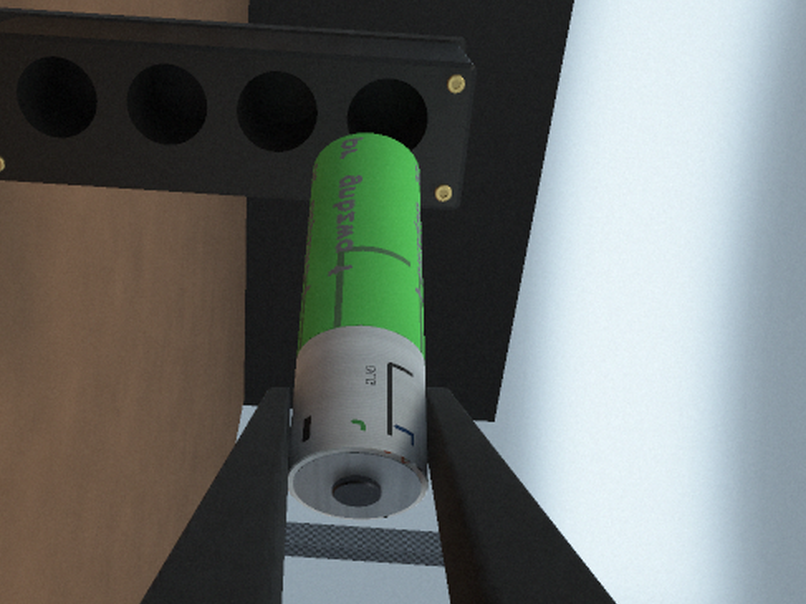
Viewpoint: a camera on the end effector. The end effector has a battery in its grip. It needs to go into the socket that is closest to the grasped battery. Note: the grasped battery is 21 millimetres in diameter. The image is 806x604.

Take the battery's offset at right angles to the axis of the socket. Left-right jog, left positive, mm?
-7 mm
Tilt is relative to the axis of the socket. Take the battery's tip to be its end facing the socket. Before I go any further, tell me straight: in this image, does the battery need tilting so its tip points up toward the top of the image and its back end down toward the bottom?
No
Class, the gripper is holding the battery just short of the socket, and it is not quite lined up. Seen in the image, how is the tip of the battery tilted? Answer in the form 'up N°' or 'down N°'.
up 25°
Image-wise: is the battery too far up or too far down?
Too far up
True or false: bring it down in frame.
True
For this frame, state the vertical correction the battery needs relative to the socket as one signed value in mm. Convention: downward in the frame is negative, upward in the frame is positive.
-5 mm
